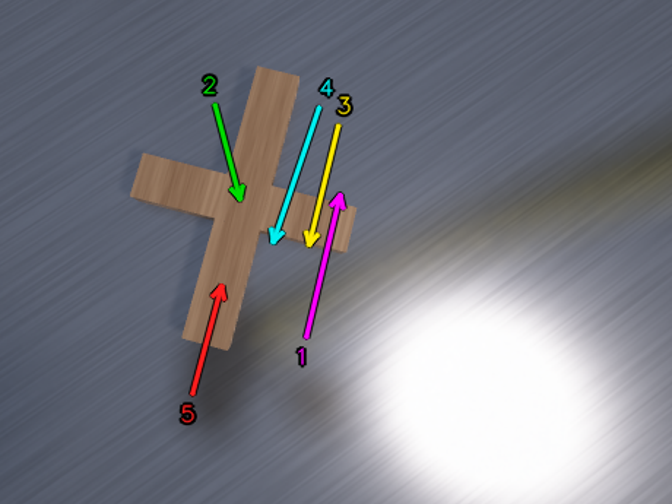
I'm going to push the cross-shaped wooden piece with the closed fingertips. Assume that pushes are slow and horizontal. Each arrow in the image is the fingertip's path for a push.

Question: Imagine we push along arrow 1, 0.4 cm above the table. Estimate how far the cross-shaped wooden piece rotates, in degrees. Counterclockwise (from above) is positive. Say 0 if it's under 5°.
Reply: 34

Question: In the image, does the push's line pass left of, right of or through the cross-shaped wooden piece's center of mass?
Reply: Right of it

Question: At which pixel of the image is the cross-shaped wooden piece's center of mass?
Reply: [244, 204]

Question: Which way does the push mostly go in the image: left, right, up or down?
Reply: up
